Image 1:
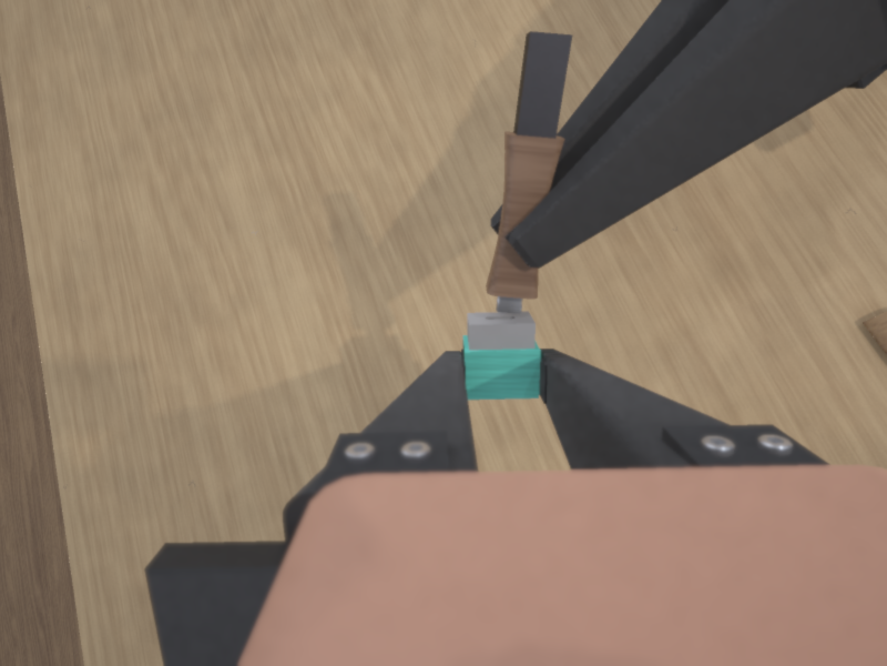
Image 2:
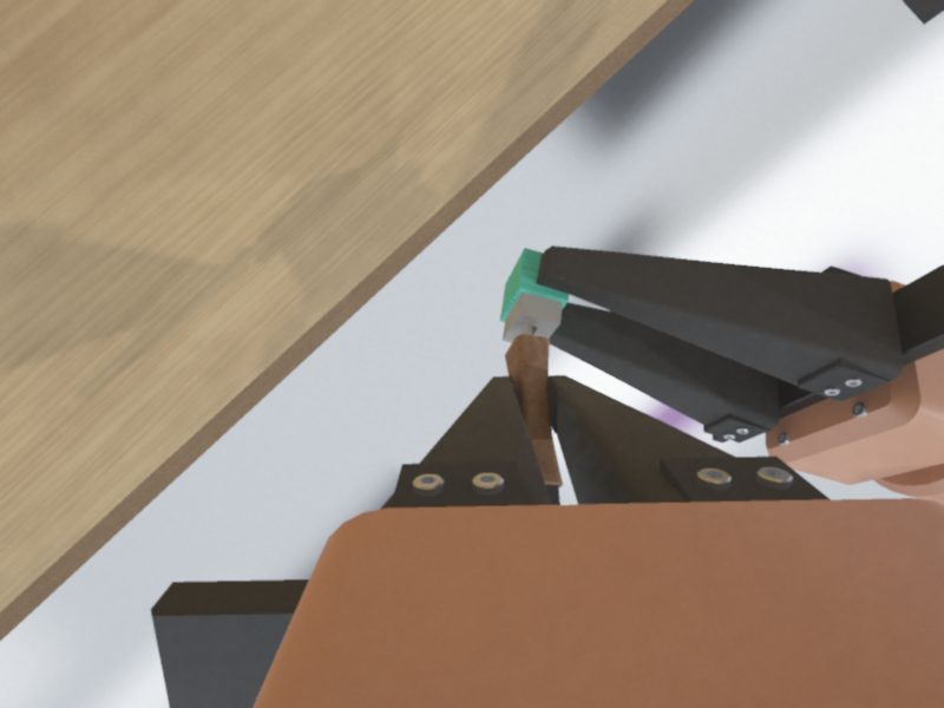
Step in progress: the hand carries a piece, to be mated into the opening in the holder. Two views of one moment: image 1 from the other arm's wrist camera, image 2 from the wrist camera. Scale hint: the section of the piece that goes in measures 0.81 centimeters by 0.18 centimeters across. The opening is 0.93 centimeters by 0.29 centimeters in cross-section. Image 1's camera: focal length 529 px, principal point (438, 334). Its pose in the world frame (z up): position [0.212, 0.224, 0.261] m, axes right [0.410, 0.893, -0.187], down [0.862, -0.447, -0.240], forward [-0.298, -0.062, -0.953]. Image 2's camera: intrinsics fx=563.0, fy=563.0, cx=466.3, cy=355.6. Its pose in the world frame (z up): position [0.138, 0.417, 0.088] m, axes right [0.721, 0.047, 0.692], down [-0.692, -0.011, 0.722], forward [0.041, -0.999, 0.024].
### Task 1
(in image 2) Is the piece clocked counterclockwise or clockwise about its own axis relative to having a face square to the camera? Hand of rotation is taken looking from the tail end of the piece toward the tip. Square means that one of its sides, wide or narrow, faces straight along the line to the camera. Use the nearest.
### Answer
clockwise
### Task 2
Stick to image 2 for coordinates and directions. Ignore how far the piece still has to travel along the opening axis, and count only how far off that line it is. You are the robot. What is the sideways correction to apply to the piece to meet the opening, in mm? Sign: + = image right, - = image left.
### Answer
+2 mm
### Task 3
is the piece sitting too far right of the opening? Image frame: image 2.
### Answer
no
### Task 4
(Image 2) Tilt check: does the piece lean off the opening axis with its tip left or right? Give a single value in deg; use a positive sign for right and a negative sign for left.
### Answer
-9
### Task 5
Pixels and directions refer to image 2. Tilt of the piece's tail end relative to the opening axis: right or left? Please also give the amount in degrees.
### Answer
9° right
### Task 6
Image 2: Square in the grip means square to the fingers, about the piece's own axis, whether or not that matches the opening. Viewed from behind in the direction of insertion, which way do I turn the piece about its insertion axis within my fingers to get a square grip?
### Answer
Anticlockwise
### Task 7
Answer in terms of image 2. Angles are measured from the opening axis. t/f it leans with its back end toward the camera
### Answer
true
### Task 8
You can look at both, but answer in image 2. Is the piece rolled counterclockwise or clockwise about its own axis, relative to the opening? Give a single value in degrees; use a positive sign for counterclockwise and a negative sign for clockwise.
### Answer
-1
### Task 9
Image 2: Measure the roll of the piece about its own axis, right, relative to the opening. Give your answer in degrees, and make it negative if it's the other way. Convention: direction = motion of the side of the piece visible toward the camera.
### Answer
1
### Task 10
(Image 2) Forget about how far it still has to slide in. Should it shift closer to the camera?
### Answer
No
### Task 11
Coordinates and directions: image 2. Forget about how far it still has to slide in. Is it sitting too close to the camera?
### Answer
Yes
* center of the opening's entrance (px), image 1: (499, 317)
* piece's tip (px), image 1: (508, 311)
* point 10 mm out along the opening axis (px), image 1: (500, 286)
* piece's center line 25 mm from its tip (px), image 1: (519, 234)
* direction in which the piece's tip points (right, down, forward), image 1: [-0.08, 0.90, 0.43]
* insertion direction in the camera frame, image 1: [0.03, 0.95, 0.31]
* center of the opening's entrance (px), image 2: (530, 332)
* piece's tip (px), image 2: (525, 330)
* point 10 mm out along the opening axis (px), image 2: (526, 359)
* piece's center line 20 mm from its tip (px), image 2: (529, 385)
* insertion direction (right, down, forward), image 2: [0.15, -0.89, 0.44]
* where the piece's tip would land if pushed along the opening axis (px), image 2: (525, 326)
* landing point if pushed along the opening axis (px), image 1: (508, 315)
